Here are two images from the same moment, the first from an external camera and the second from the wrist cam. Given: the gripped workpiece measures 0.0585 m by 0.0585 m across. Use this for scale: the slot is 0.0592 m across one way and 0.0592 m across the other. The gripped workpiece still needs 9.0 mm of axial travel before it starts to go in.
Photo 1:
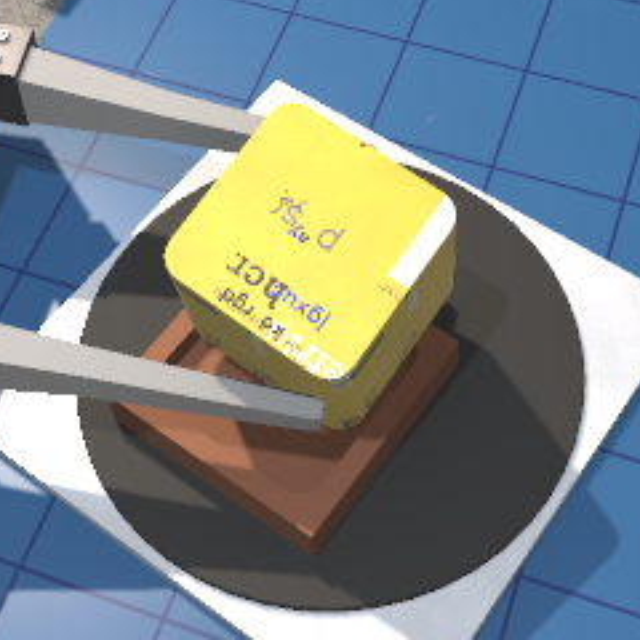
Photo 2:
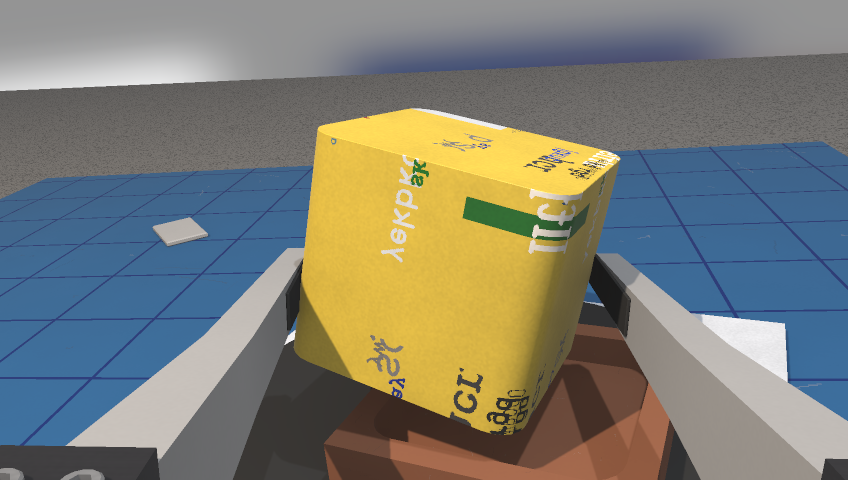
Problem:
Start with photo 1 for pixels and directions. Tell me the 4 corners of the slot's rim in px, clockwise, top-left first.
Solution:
(264, 246), (428, 346), (306, 504), (139, 389)

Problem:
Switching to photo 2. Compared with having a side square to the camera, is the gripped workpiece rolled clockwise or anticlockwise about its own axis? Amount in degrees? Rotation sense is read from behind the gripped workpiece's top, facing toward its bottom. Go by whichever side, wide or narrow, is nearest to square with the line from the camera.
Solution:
18.2° clockwise

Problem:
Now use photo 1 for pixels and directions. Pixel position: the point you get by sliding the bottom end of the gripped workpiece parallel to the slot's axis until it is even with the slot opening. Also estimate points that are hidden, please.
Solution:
(323, 315)

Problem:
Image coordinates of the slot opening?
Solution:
(284, 367)

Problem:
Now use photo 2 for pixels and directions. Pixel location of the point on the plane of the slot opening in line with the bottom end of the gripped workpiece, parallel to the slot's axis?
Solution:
(444, 375)

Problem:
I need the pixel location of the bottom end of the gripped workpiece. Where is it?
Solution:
(441, 345)

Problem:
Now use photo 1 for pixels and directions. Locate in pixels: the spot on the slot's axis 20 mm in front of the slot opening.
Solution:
(280, 331)

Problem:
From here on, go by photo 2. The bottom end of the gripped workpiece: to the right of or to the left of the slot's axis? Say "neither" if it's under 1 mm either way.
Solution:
Left

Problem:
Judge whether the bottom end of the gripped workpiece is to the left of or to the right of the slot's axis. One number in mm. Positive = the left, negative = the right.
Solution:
19

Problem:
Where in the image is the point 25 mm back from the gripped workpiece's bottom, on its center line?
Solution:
(458, 255)

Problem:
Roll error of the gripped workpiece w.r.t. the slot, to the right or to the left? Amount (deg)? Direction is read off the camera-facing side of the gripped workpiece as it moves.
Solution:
0.5° left

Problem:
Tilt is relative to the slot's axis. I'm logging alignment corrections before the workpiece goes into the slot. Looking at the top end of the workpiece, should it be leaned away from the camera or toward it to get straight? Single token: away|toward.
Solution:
toward

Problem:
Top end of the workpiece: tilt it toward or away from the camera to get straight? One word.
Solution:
toward

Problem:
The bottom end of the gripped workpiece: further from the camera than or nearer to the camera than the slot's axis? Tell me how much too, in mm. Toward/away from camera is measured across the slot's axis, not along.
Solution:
7 mm further

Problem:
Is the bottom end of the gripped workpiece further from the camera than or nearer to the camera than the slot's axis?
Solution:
Further

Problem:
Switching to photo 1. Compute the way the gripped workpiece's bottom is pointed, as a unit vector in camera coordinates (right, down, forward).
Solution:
[0.09, 0.46, 0.88]

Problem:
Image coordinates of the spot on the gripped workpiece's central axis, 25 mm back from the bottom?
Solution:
(317, 270)

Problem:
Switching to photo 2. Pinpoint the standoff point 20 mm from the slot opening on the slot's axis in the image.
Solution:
(517, 314)

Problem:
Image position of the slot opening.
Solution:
(520, 385)

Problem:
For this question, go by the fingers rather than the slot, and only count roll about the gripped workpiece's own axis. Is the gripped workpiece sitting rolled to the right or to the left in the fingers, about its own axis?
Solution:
Left

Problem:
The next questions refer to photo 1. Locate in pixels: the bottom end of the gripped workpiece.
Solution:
(322, 298)

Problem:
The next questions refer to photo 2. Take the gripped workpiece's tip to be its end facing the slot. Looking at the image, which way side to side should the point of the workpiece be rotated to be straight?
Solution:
Right

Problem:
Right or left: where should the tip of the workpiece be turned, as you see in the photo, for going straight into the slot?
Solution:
right
